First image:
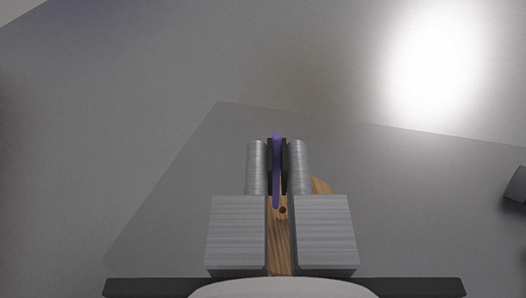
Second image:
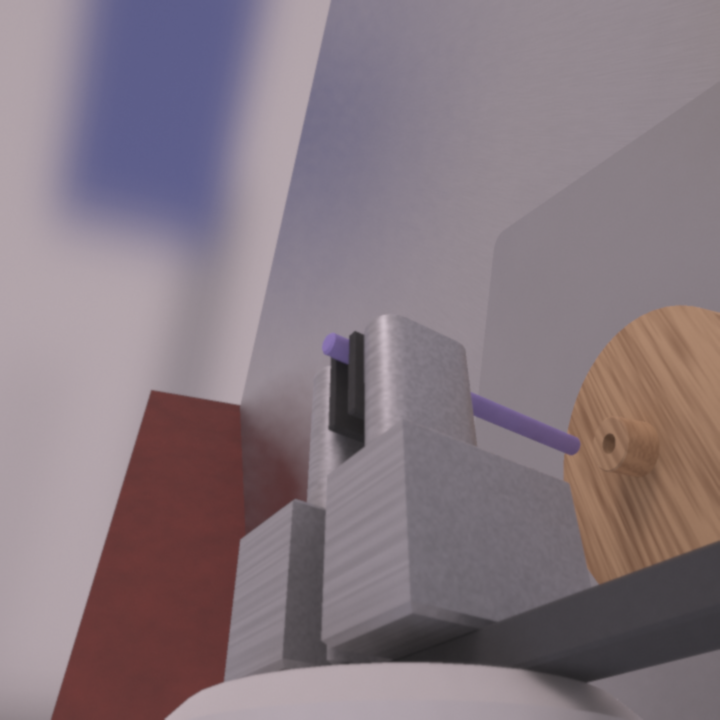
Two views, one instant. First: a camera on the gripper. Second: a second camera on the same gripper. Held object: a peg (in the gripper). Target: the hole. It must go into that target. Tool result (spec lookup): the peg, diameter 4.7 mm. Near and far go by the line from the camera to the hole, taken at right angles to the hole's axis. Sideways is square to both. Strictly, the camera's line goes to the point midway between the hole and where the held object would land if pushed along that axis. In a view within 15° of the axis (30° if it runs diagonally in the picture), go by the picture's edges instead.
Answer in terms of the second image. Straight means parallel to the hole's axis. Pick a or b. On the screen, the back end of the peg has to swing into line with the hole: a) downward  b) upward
a
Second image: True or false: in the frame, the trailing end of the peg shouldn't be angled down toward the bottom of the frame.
False
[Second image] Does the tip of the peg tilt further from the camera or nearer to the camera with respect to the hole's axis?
further
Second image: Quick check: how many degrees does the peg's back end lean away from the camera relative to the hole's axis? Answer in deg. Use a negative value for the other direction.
-13
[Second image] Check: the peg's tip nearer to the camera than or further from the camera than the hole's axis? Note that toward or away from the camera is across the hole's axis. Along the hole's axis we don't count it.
further
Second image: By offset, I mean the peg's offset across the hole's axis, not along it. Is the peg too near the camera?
No
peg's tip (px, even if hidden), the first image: (275, 206)
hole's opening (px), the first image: (282, 209)
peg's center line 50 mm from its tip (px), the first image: (276, 161)
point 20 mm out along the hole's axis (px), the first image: (274, 196)
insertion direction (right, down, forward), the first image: [0.31, 0.59, 0.75]
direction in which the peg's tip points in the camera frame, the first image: [0.03, 0.62, 0.78]
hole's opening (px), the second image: (609, 443)
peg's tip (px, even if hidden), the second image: (574, 446)
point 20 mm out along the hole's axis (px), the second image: (535, 430)
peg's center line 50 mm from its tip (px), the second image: (410, 377)
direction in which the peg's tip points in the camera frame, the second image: [0.83, 0.35, 0.43]
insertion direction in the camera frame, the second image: [0.95, 0.19, 0.24]
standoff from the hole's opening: 8.1 mm
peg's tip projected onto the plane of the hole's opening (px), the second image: (603, 451)
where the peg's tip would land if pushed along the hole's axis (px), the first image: (278, 211)
